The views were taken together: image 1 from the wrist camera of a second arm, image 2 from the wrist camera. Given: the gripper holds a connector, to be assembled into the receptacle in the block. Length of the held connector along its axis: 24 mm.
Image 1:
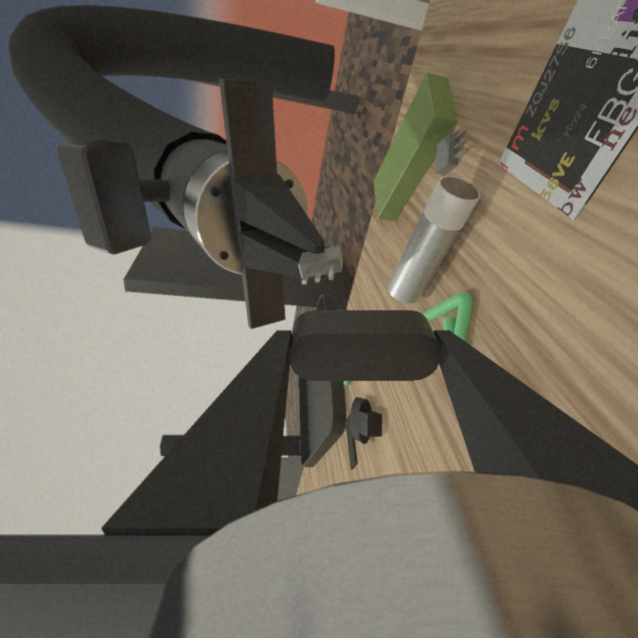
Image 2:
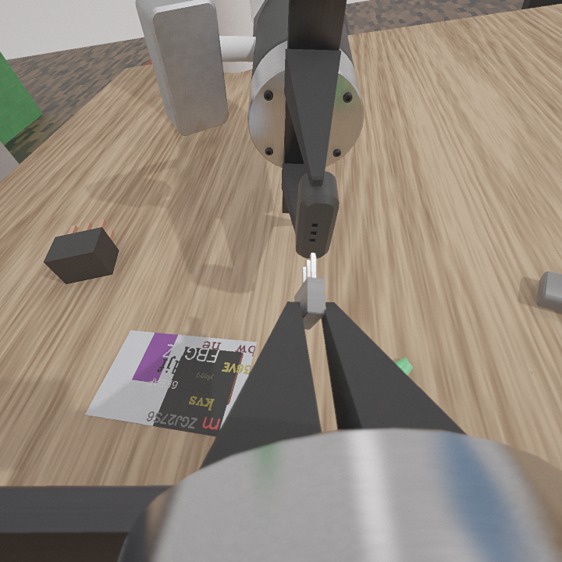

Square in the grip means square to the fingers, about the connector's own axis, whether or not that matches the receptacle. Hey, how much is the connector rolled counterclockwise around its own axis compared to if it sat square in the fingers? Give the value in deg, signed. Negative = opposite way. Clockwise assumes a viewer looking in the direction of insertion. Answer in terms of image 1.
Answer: -12
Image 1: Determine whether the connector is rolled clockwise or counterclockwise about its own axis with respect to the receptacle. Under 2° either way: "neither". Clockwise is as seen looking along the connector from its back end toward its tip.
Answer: clockwise
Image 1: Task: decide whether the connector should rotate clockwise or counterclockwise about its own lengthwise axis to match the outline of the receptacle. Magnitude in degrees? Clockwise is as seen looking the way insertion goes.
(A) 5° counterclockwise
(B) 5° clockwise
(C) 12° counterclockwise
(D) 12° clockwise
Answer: C
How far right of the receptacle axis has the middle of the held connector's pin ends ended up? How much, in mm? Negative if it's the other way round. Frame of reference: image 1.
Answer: -13.3
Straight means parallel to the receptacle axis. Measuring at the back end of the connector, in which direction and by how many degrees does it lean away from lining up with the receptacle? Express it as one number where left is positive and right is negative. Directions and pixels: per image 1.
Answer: -5°
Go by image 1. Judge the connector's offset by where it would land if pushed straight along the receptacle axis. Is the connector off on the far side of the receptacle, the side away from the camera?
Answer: No
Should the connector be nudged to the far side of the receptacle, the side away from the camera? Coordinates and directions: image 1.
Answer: Yes
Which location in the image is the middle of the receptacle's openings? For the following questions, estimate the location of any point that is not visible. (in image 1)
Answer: [359, 325]
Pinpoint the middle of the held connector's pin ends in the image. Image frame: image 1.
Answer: [317, 280]
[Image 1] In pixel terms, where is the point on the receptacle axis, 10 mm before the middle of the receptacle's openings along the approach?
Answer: [357, 310]
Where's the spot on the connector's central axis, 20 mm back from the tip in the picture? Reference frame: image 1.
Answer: [321, 259]
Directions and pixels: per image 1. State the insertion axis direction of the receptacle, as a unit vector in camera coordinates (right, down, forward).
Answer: [0.00, 0.51, -0.86]
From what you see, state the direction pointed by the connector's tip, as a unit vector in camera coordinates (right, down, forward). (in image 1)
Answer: [-0.08, 0.53, -0.84]
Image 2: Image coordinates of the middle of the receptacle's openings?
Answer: [313, 233]
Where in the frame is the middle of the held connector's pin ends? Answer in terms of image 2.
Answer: [308, 261]
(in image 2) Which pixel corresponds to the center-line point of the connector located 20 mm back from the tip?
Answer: [308, 312]
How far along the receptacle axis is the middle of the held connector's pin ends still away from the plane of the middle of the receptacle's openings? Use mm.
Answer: 24.8 mm
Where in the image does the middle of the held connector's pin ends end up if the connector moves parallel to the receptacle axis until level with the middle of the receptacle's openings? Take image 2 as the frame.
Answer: [305, 211]
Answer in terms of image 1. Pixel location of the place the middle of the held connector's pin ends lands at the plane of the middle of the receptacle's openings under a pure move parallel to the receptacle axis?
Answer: [316, 313]
